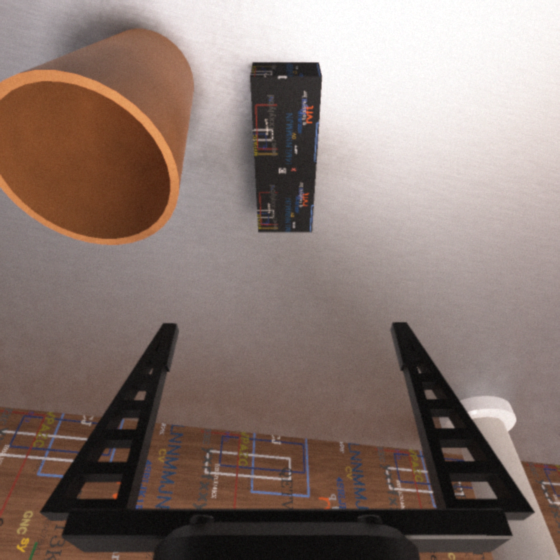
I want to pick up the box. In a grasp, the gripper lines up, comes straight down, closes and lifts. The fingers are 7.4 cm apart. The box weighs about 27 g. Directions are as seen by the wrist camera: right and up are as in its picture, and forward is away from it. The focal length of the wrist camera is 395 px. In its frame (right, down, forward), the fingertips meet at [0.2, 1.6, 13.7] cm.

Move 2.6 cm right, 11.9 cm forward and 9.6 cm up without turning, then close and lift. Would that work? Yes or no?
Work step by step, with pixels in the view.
Open fingertips: [265, 157] and [379, 156]
Their height above the table: 1.5 cm
Way in: a finger hits the box at [263, 168].
Answer: No
